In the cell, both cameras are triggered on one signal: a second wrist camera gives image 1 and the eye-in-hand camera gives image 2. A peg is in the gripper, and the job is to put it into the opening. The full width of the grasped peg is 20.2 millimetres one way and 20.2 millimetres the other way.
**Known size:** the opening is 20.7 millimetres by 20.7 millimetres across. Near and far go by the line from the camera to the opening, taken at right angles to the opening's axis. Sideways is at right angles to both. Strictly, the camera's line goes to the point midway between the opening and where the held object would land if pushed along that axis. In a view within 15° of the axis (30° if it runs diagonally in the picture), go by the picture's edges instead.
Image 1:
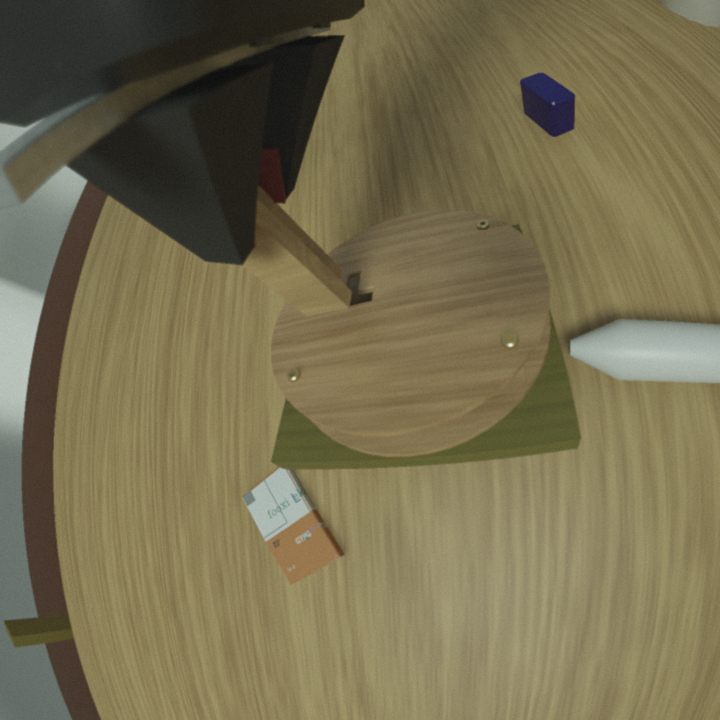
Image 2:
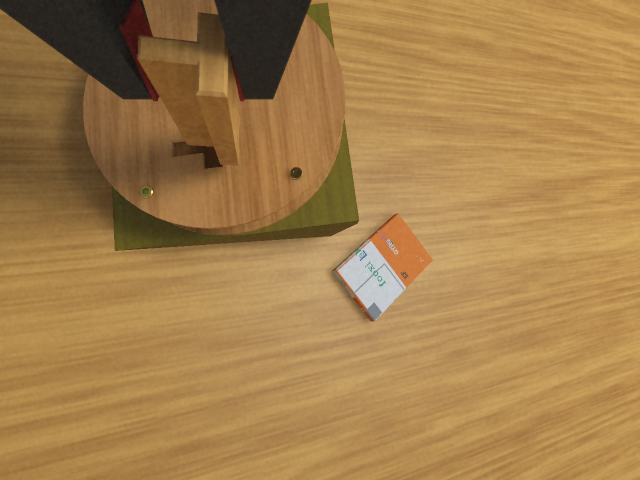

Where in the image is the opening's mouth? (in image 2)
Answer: [195, 146]
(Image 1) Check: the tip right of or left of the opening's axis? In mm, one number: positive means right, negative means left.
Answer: -7.2
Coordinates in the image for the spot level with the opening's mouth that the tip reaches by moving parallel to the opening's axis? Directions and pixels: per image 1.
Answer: [342, 306]
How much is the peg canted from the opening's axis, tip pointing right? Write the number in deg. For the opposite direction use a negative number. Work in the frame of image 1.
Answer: 10.2
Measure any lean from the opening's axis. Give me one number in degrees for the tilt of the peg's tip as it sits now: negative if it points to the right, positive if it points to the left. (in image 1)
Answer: -10.2°
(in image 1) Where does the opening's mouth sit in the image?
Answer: [351, 288]
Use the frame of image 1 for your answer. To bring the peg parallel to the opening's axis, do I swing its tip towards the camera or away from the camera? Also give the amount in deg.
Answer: 5.6° towards
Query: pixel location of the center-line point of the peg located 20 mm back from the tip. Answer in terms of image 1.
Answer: [302, 263]
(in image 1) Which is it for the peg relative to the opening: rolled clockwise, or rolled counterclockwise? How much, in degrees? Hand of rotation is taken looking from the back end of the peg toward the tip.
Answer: 7.2° clockwise
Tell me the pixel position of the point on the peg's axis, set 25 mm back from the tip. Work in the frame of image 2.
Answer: [206, 117]
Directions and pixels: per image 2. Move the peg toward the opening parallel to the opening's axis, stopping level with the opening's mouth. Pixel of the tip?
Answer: [219, 148]
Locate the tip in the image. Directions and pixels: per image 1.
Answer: [332, 292]
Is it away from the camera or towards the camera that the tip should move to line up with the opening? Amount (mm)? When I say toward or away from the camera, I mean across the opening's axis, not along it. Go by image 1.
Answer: 7.8 mm away
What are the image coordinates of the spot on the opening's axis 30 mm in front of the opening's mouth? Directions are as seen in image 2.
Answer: [166, 112]
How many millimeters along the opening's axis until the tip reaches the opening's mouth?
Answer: 8.9 mm
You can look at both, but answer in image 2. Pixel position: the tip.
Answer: [214, 140]
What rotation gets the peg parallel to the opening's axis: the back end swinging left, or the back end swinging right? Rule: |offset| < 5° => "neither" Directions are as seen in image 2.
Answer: left
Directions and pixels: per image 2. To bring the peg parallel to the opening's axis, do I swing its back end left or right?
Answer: left
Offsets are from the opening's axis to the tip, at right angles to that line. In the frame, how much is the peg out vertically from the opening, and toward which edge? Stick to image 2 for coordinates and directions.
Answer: 1.2 mm, toward the bottom edge
